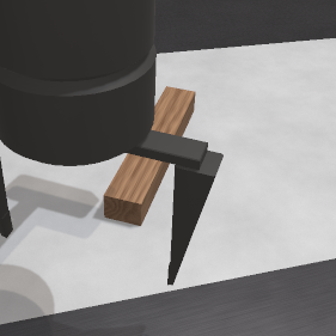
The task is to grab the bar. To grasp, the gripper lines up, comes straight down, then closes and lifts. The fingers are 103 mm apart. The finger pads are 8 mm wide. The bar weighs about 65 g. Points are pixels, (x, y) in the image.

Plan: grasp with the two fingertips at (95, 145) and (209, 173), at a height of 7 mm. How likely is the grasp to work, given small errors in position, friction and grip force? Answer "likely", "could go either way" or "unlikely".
likely
